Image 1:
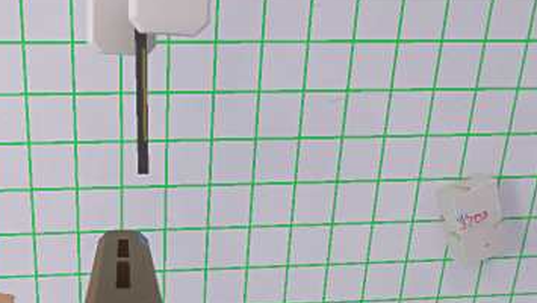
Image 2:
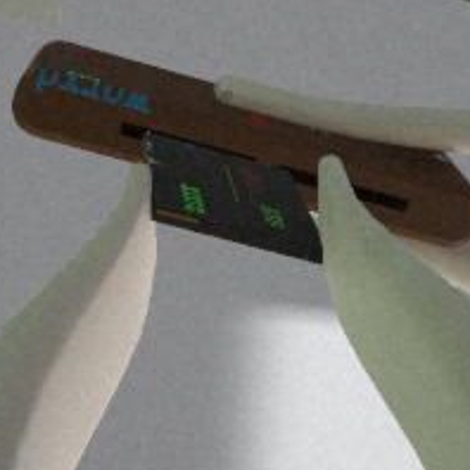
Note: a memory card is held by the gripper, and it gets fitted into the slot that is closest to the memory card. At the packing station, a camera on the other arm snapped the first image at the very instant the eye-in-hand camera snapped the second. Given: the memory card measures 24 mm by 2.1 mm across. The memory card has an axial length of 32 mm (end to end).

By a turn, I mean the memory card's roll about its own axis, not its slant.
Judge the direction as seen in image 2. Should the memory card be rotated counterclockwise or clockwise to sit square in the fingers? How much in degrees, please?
Counterclockwise, 20.5°
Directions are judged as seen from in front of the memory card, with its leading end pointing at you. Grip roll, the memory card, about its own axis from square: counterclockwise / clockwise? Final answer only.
Counterclockwise
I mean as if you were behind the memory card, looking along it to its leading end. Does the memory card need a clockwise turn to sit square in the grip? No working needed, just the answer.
No
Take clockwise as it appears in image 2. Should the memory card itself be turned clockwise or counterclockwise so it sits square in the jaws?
Counterclockwise
